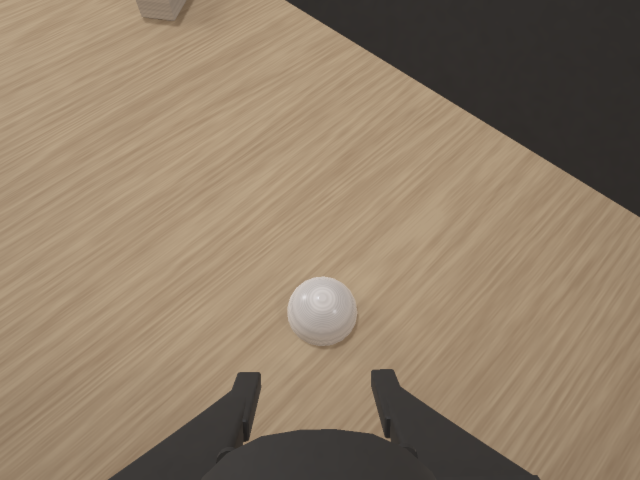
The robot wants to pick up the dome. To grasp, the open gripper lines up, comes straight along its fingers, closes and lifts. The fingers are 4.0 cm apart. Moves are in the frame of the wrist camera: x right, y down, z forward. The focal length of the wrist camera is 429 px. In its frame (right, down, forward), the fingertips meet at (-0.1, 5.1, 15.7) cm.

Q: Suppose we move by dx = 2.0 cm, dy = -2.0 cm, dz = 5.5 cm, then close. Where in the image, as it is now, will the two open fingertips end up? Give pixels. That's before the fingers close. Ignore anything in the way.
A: (317, 303) and (397, 302)

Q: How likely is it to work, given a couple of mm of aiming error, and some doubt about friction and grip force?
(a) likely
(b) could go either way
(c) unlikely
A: c
